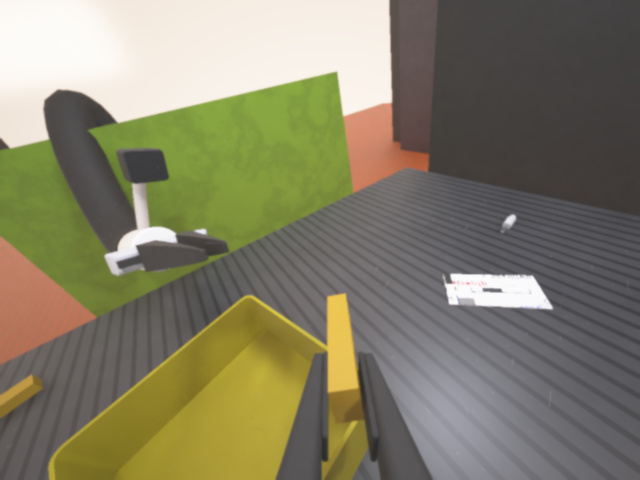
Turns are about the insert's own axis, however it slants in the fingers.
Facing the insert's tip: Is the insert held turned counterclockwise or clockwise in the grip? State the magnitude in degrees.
11° clockwise
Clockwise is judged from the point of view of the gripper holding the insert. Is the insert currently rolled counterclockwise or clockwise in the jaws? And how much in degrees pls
11° counterclockwise
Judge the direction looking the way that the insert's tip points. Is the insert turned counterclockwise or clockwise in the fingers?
counterclockwise
